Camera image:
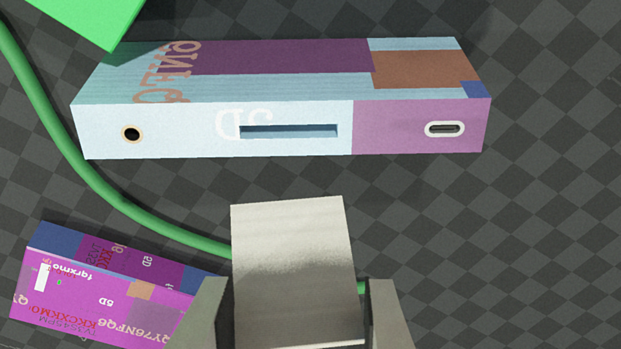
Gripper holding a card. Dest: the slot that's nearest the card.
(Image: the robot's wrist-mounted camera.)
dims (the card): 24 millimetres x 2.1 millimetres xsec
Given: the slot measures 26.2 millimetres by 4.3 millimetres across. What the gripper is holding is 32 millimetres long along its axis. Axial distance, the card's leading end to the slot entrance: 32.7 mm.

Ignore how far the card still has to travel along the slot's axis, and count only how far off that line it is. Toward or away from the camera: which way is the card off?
Toward the camera
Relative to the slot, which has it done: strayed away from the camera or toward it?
toward
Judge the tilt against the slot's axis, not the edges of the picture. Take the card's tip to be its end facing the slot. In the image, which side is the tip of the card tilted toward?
Left
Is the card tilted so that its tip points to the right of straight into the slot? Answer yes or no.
no
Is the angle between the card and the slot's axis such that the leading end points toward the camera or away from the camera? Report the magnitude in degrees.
20.2 degrees toward
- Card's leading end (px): (286, 202)
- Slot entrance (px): (288, 131)
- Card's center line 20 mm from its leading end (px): (295, 288)
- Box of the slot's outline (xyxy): [238, 123, 338, 139]
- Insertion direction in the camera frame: [-0.02, -0.57, 0.82]
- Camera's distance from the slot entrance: 15.1 cm
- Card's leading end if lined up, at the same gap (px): (286, 207)
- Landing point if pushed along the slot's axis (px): (288, 126)
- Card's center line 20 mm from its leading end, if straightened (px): (284, 267)
